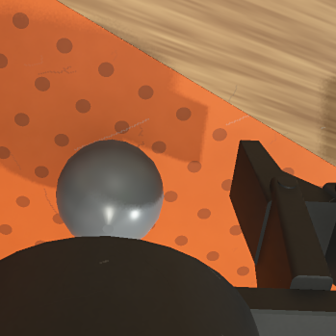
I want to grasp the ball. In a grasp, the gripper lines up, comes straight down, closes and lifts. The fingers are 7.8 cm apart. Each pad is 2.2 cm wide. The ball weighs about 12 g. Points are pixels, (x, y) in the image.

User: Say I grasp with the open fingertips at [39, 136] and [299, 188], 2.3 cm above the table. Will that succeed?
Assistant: No.
